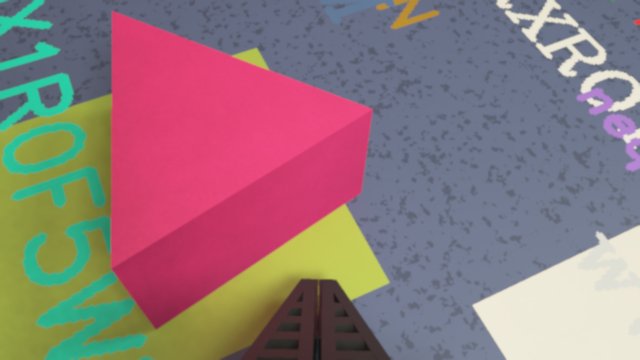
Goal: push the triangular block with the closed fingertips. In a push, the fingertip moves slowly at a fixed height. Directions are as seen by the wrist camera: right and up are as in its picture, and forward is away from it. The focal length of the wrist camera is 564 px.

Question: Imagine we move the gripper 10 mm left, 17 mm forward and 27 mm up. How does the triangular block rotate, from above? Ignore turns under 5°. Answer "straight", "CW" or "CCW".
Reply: CCW
